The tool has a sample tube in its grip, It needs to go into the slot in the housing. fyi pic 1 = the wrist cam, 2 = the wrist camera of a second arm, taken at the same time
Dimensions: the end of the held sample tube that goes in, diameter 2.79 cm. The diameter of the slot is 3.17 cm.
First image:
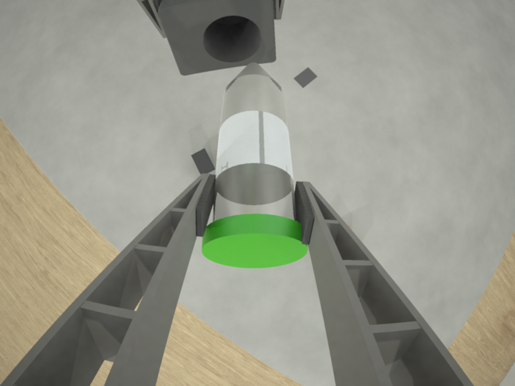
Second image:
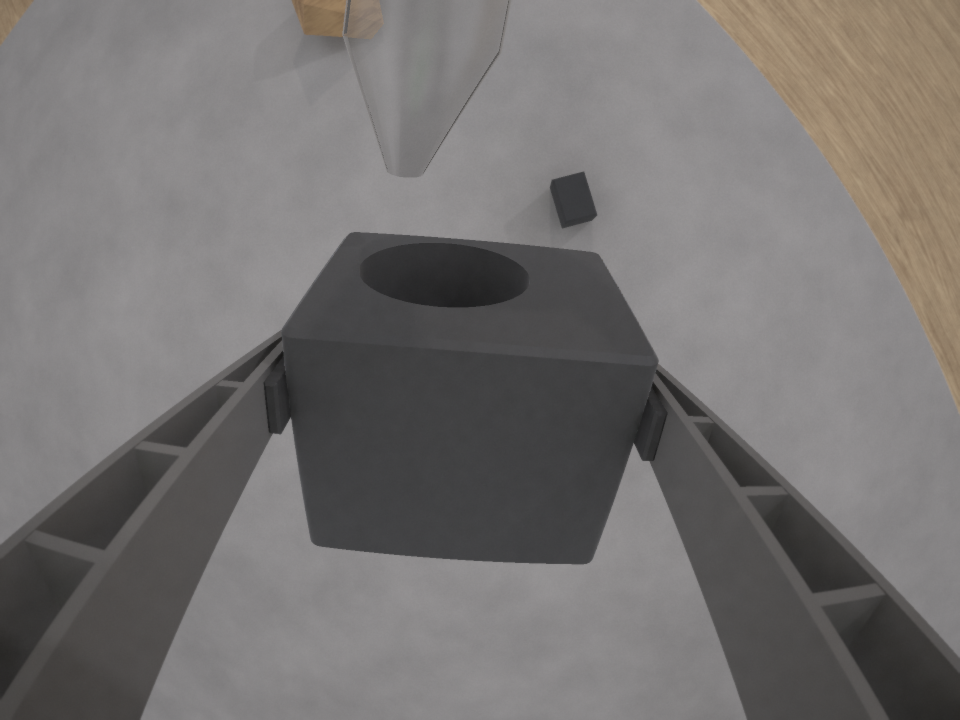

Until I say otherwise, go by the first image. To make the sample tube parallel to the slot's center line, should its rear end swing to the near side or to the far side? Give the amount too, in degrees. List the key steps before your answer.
If it were straight, the sample tube would be seen about 40° from end-on
It's seen about 35° from end-on
Its rear end leans 40 - 35 = 5° to the near side, so its tip points to the far side
=> far side, 5 degrees
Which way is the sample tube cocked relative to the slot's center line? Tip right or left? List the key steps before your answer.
Tip at [253, 67]
50 mm back along its center line: [253, 139]
If it were straight, that would be at [264, 145]
The difference has a component of 9.7 px left
At about 2.46 px/mm, that's 9.7 / 2.46 = 3.9 mm
Its rear end leans asin(3.9 / 50) = 4° that way, so its tip points right
=> right
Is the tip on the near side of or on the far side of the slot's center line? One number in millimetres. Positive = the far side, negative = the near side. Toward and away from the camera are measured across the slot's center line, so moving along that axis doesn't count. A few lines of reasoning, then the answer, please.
The first image: tip at [253, 67], slot at [232, 40]
The second image: tip at [405, 171], slot at [444, 270]
Let g be the gap along the axis, d the offset away from the first image's camera, and s the offset to the right in the first image
s ≈ 9.5 mm
In the first image it looks 15.4 mm out along the axis: 0.56 g + 0.83 d - 0.04 s = 15.4
In the second image it looks 18.4 mm out along the axis: 0.93 g + 0.37 d + 0.03 s = 18.4
Solving: g = 16.3 mm, d = 8.0 mm
=> 8.0
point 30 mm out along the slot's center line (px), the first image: [234, 75]
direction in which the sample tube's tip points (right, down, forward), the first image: [-0.01, -0.86, 0.52]
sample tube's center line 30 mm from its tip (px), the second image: [426, 14]
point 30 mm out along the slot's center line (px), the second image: [457, 107]
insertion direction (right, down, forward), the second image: [-0.09, 0.86, 0.51]
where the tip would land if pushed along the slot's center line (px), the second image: [401, 251]
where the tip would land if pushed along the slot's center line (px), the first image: [250, 49]
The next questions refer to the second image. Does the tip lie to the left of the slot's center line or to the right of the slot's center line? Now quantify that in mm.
left, 8.5 mm
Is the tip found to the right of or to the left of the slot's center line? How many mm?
left, 8.5 mm
